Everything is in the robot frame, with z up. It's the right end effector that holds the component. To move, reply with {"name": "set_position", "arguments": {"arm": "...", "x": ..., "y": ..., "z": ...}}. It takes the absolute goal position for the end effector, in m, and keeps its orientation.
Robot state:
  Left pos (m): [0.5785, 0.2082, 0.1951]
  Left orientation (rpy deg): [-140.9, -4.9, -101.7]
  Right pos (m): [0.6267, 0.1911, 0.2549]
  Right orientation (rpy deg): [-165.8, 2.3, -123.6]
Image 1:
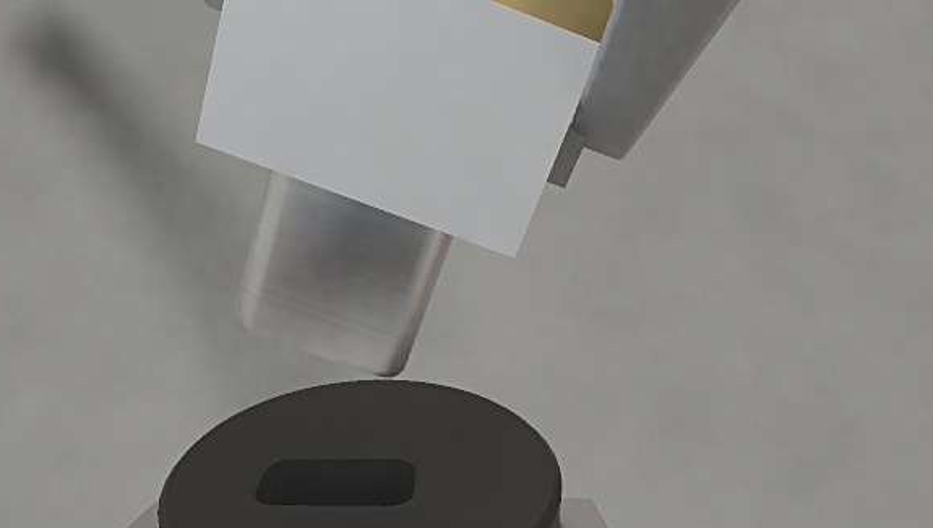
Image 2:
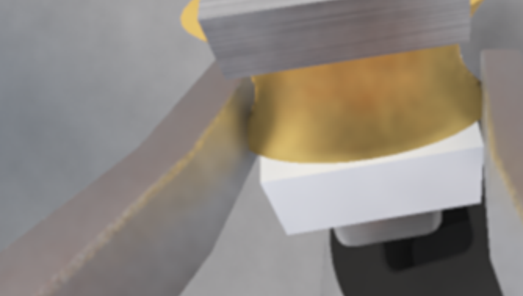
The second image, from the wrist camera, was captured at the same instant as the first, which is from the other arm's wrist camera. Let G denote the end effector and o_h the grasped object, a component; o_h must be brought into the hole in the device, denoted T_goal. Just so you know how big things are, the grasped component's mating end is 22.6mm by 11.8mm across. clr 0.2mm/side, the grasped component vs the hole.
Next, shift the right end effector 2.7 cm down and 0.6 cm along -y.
{"name": "set_position", "arguments": {"arm": "right", "x": 0.6267, "y": 0.1851, "z": 0.2279}}
